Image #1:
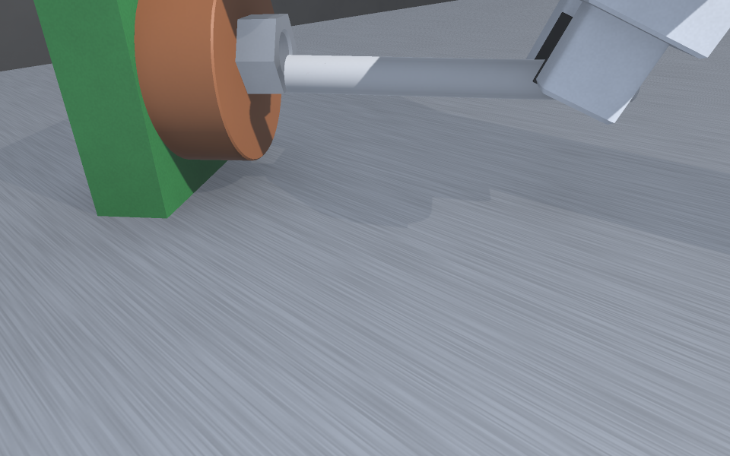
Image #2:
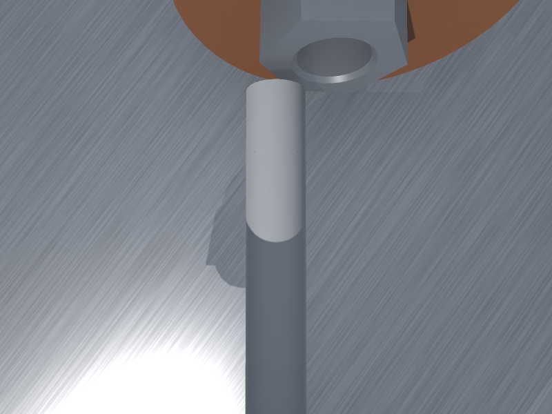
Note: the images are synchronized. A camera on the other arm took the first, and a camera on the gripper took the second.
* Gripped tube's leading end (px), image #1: (289, 74)
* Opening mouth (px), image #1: (286, 53)
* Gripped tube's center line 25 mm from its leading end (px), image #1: (363, 75)
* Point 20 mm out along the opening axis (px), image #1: (342, 52)
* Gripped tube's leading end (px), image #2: (275, 92)
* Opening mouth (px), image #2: (333, 63)
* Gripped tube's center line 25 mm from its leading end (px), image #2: (275, 213)
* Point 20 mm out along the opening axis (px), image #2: (332, 166)
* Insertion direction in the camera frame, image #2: [0.02, -1.00, 0.06]
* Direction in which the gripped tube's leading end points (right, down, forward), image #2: [0.00, -1.00, 0.03]
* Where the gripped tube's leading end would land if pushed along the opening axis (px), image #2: (276, 75)
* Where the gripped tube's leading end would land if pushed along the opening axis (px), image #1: (278, 74)
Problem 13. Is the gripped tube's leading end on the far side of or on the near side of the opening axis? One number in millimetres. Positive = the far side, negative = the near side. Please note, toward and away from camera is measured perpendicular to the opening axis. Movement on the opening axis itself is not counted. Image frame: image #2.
3.9
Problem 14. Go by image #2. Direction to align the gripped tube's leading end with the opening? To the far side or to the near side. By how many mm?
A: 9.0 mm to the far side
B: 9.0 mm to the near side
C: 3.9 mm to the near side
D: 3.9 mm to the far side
C
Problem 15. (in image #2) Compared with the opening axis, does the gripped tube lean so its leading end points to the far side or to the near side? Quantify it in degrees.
Near side, 2°
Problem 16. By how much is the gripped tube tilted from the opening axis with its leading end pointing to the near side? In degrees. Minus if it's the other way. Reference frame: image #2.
2
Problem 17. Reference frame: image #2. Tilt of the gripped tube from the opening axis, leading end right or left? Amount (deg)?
Left, 1°
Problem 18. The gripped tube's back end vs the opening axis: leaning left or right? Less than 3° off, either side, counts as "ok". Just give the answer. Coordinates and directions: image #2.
ok
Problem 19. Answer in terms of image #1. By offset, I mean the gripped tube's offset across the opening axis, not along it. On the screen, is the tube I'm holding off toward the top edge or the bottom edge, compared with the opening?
bottom
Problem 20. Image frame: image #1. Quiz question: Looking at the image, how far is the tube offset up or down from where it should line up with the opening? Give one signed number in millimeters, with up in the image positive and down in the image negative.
-6.7 mm
